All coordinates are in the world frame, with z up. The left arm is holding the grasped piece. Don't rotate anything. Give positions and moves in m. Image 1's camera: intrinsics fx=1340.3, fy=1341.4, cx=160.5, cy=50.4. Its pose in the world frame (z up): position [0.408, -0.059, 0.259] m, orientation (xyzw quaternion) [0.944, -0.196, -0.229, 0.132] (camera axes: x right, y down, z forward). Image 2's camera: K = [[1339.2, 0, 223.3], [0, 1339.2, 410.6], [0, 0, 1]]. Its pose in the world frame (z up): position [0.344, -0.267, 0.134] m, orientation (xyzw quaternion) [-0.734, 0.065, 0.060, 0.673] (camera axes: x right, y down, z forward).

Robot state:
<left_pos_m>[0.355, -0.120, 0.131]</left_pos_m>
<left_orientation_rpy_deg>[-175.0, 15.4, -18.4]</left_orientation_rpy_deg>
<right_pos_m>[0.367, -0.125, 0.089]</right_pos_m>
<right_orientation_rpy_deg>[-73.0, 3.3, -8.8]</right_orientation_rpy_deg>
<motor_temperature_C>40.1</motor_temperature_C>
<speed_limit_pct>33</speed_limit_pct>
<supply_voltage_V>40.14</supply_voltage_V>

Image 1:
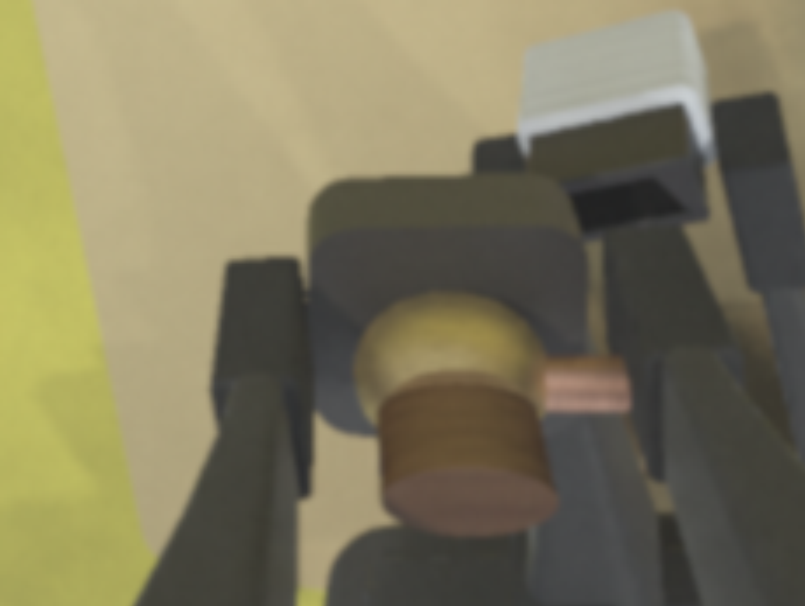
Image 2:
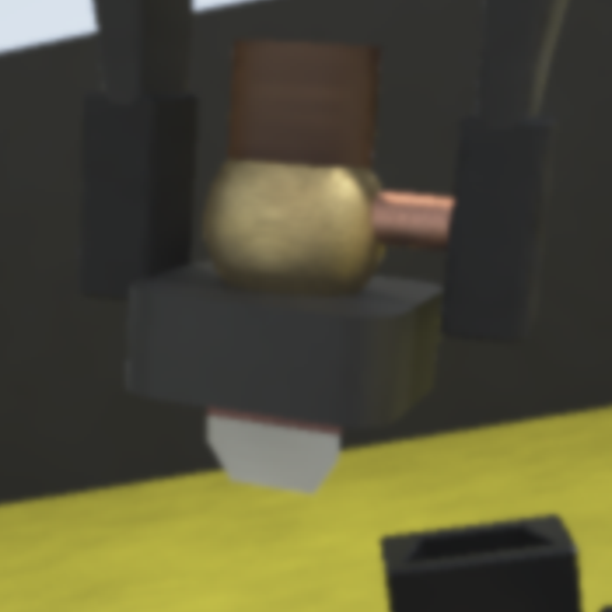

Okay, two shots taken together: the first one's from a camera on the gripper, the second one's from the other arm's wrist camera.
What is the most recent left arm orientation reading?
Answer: [-175.0, 15.4, -18.4]
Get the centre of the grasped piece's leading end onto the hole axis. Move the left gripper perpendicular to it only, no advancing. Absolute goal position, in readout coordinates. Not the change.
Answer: [0.375, -0.129, 0.129]
